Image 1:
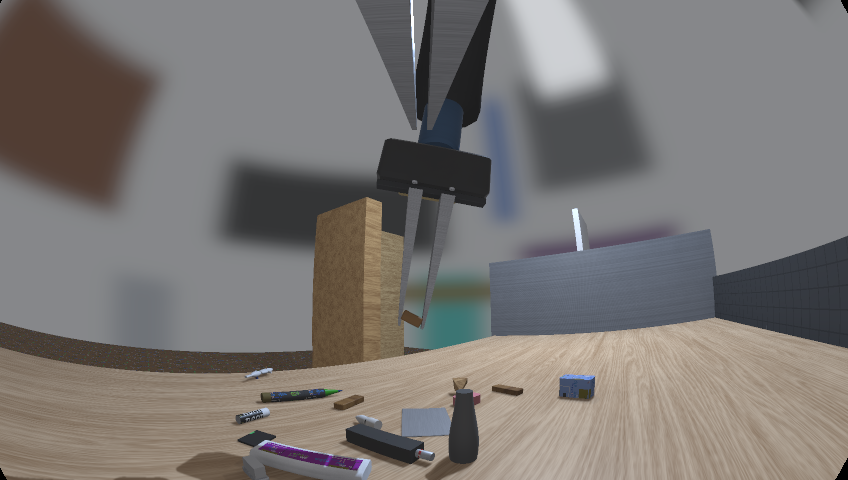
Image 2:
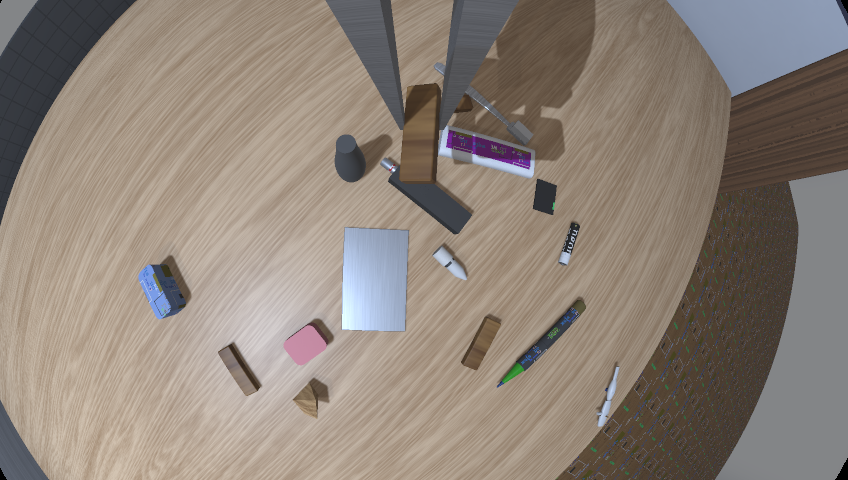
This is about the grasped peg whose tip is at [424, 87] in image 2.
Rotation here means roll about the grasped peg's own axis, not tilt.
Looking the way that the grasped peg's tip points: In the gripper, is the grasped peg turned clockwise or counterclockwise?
Counterclockwise
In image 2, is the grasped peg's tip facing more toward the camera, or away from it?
Away
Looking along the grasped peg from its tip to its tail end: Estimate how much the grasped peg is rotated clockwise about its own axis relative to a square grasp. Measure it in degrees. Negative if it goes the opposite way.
19
